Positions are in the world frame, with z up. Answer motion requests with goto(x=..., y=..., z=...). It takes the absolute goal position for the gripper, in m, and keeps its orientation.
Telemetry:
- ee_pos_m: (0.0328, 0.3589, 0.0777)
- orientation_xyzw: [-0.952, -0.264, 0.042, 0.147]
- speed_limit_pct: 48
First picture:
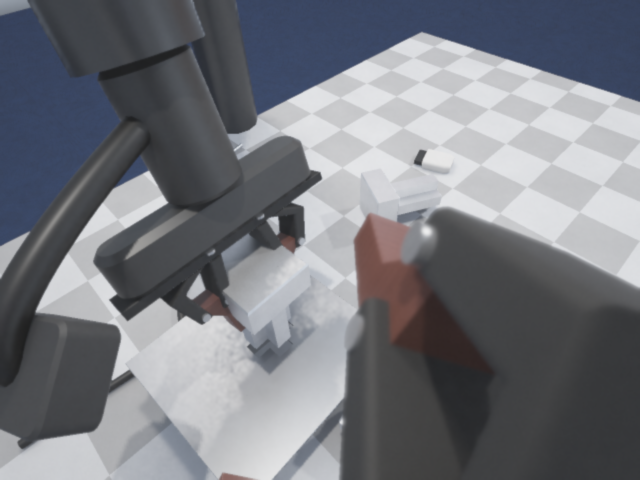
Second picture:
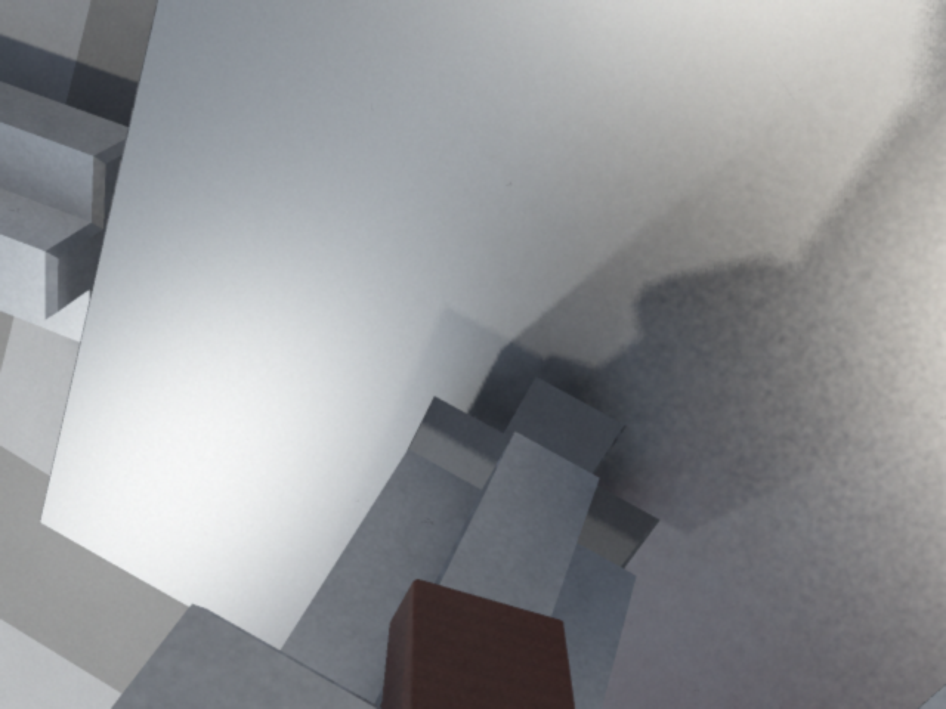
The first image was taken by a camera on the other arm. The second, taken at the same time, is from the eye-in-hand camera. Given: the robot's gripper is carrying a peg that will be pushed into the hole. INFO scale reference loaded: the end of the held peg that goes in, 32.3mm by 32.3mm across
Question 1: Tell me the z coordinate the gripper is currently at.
0.0777

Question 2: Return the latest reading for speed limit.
48%

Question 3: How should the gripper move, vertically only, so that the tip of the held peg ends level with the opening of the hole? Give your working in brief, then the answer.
Now at (0.0328, 0.3589, 0.0777)
Move by (0.0000, 0.0000, -0.0098)
x: 0.0328 + 0.0000 = 0.0328
y: 0.3589 + 0.0000 = 0.3589
z: 0.0777 - 0.0098 = 0.0679
Answer: goto(x=0.0328, y=0.3589, z=0.0679)
